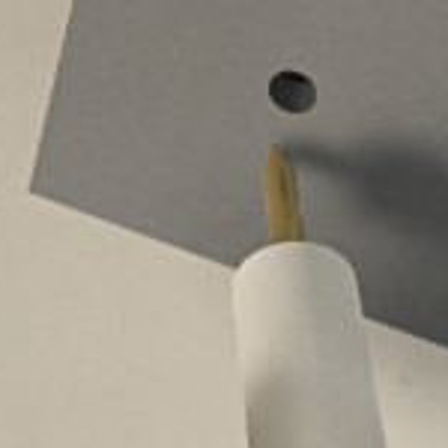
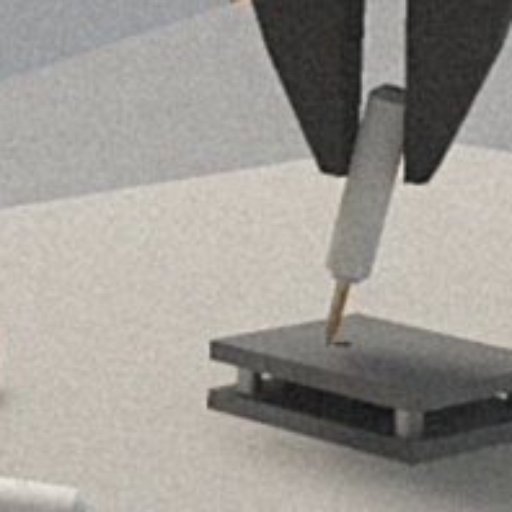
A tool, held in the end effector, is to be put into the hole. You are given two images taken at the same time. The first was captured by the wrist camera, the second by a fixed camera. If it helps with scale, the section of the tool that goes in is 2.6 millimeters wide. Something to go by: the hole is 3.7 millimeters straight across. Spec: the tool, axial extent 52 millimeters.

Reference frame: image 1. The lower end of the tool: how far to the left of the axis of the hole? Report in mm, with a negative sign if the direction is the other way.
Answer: 0.6

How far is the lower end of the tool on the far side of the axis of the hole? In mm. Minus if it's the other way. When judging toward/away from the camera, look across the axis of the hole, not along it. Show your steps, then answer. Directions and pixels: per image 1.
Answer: Image 1: tip at (274, 145), hole at (292, 92)
Image 2: tip at (327, 346), hole at (342, 343)
Let g be the gap along the axis, d the offset away from image 1's camera, and s the offset to the right in image 1
s ≈ -0.6 mm
In image 1 it looks 4.2 mm out along the axis: 0.59 g + 0.81 d = 4.2
In image 2 it looks -0.7 mm out along the axis: 0.98 g - 0.19 d - 0.1 s = -0.7
Solving: g = 0.2 mm, d = 5.0 mm
Answer: 5.0
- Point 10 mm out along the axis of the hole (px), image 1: (276, 177)
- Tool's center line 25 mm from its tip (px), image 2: (359, 224)
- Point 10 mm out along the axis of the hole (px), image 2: (345, 292)
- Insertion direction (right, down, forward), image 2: [-0.04, 1.00, 0.07]
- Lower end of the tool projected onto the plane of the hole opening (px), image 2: (327, 347)
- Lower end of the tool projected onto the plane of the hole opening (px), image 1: (275, 144)

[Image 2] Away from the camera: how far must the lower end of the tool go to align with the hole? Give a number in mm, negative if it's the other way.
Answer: 4.2
